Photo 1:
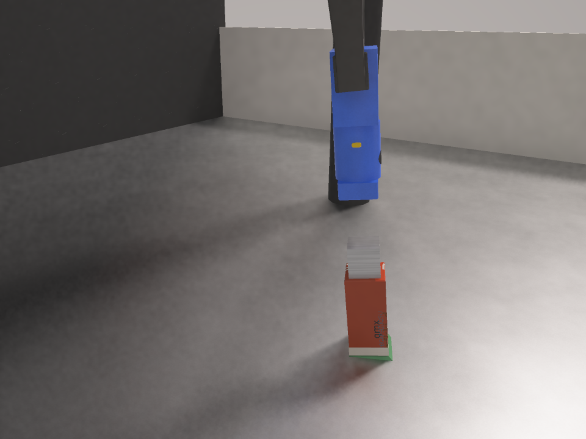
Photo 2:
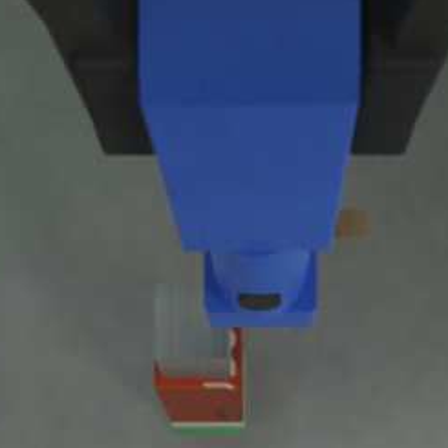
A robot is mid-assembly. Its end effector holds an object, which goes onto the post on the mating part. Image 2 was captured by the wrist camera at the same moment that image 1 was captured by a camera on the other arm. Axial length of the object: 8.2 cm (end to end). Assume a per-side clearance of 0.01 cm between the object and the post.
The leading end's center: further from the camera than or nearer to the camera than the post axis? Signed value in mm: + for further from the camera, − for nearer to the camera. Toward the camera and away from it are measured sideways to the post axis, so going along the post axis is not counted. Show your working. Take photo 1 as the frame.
Photo 1: leading end at (358, 193), post at (363, 242)
Photo 2: leading end at (261, 273), post at (191, 320)
Let g be the gap along the axis, d the offset away from photo 1's camera, and s the offset to the right in photo 1
s ≈ -1.1 mm
In photo 1 it looks 29.5 mm out along the axis: 0.91 g + 0.41 d = 29.5
In photo 2 it looks 16.9 mm across the axis (right is positive): 0.98 d - 0.2 s = 16.9
Solving: g = 24.7 mm, d = 17.0 mm
Answer: 17.0
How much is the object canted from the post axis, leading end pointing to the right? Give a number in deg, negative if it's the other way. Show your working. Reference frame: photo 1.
Leading end at (358, 193)
50 mm back along its center line: (355, 109)
If it were straight, that would be at (353, 109)
The difference has a component of 2.1 px to the right
At about 1.8 px/mm, that's 2.1 / 1.8 = 1.2 mm
Its tail end leans asin(1.2 / 50) = 1° that way, so its leading end points to the left
Answer: -1
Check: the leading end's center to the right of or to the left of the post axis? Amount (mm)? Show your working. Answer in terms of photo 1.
Leading end at (358, 193), post at (363, 242)
Gap along the axis ≈ 24.7 mm
Pushed straight on, it lands at (360, 231)
Its miss has a component of 1.9 px to the left
Scale that way ≈ 1.68 px/mm
Offset = 1.9 / 1.68 = 1.1 mm
Answer: Left, 1.1 mm
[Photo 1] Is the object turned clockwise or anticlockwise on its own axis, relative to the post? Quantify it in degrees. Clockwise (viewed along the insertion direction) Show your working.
Across its leading end, its midline runs from (339, 193) to (378, 192)
Matched to the post, that would run from (339, 193) to (378, 192)
So it's rolled about 0°
Answer: 0°
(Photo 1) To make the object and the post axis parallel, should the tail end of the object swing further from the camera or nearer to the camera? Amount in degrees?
Further, 1°
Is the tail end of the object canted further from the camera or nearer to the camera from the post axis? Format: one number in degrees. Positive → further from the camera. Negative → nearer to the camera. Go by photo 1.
-1
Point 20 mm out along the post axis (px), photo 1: (361, 210)
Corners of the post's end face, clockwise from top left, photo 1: (348, 236), (379, 235), (379, 248), (346, 249)
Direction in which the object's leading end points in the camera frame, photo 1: [0.08, 0.92, 0.38]
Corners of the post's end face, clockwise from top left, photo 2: (154, 283), (228, 283), (228, 358), (154, 358)
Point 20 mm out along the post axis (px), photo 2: (184, 290)
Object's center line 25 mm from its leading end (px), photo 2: (259, 222)
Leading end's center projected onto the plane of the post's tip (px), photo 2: (260, 313)
